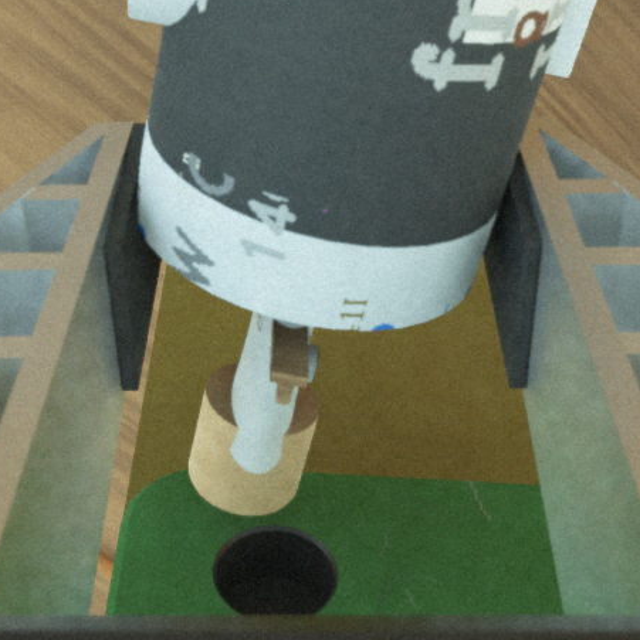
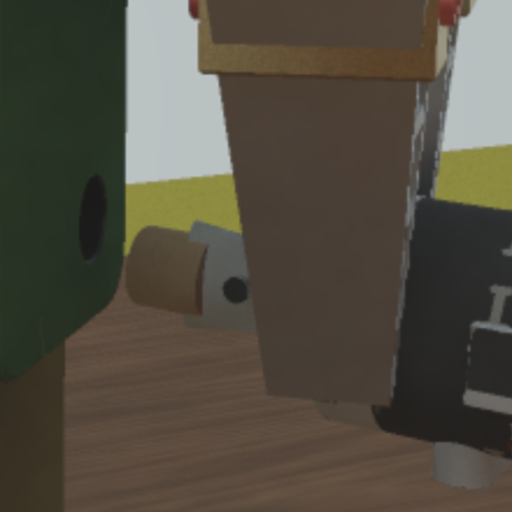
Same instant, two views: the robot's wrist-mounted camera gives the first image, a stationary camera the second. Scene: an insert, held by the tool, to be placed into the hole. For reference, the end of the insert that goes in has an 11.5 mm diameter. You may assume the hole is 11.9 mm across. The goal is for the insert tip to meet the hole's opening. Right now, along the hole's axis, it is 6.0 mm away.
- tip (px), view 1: (242, 477)
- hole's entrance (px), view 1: (275, 572)
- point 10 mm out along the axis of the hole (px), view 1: (280, 501)
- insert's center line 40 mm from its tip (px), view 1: (329, 134)
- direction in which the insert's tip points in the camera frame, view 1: [-0.20, 0.84, 0.50]
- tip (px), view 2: (142, 264)
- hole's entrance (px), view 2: (93, 218)
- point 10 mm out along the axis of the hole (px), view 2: (162, 224)
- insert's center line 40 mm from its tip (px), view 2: (420, 317)
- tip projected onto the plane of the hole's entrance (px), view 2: (101, 260)
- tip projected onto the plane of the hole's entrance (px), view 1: (240, 518)

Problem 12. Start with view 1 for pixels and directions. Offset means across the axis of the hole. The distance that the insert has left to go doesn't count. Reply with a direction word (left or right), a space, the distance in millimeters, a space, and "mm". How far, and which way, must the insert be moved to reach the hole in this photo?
right 3.9 mm

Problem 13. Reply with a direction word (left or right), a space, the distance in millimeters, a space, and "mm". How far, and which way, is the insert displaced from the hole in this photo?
left 3.9 mm

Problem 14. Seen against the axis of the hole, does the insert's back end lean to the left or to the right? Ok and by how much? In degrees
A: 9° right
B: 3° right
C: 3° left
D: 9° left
A

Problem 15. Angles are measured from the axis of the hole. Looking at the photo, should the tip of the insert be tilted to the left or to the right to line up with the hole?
To the right.

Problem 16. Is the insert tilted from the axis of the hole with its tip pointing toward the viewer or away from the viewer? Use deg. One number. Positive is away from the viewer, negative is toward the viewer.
-3

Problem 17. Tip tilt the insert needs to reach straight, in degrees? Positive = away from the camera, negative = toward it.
+3°

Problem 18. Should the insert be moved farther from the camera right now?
No

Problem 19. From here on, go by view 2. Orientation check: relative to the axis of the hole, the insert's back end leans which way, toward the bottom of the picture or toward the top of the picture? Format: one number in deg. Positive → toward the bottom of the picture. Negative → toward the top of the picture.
+5

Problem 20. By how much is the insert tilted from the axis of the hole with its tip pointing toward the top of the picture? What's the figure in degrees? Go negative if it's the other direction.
+5

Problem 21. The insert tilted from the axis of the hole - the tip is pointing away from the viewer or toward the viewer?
away

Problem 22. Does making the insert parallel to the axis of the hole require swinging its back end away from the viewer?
yes

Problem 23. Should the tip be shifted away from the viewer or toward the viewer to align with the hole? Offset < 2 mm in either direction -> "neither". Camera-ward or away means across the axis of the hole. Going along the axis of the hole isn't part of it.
toward

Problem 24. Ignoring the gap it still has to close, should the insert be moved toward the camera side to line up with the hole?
Yes
